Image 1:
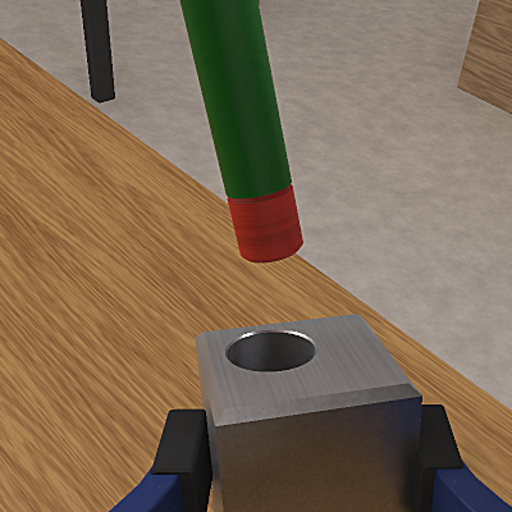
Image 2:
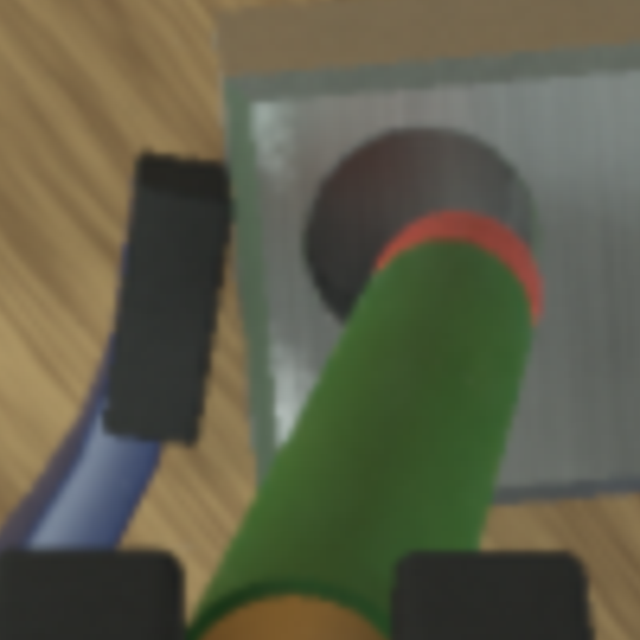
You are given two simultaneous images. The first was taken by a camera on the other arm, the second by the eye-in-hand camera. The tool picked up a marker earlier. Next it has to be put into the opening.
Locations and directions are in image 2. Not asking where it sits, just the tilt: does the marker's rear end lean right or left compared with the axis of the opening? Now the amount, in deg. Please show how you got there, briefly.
Leading end at (458, 292)
50 mm back along its center line: (404, 432)
If it were straight, that would be at (524, 433)
The difference has a component of 119.2 px left
At about 15.13 px/mm, that's 119.2 / 15.13 = 7.9 mm
Its rear end leans asin(7.9 / 50) = 9° that way, so its leading end points right
So: Left, 9°
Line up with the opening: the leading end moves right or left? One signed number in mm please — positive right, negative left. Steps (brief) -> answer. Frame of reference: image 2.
Leading end at (458, 292), opening at (421, 243)
Gap along the axis ≈ 22.8 mm
Pushed straight in, it lands at (435, 243)
Its miss has a component of 14.7 px right
Scale that way ≈ 11.53 px/mm
Offset = 14.7 / 11.53 = 1.3 mm
So: -1.3
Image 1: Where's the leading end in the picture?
(272, 252)
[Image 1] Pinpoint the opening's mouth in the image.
(271, 349)
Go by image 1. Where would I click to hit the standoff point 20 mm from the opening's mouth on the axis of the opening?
(267, 265)
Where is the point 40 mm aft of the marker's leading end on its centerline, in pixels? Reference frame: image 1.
(228, 45)
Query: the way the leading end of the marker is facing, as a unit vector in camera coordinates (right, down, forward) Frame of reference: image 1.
[0.17, 0.85, 0.50]
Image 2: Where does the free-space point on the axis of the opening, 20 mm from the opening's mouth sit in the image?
(440, 285)
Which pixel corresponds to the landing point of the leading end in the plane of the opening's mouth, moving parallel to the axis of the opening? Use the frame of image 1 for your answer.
(277, 349)
